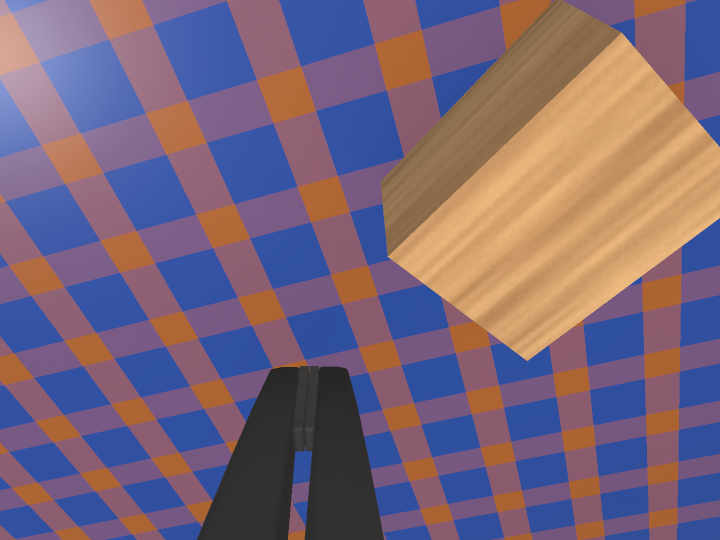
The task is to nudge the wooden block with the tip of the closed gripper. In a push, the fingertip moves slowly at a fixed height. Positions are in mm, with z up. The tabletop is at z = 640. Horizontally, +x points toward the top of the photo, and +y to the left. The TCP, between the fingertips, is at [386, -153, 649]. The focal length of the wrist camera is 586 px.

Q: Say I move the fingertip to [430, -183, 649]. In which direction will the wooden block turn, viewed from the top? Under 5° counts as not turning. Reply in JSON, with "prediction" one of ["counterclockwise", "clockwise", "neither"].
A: {"prediction": "clockwise"}
